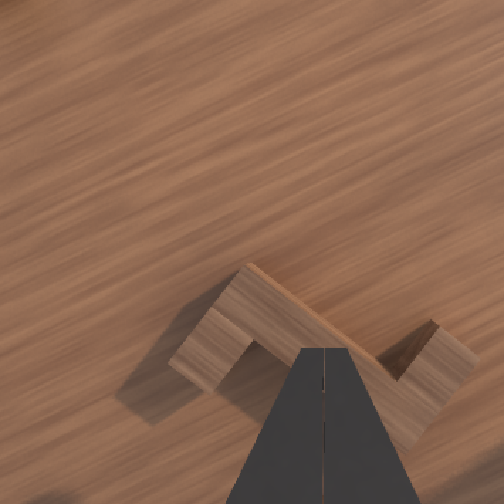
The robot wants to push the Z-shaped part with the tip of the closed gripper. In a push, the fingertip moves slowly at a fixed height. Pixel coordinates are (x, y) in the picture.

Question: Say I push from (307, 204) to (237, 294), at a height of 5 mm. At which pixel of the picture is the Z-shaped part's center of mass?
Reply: (325, 355)

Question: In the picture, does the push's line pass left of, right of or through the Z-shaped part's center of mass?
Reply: Left of it

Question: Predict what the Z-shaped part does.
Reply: It slides, and turns counterclockwise by about 25° (seen from above).
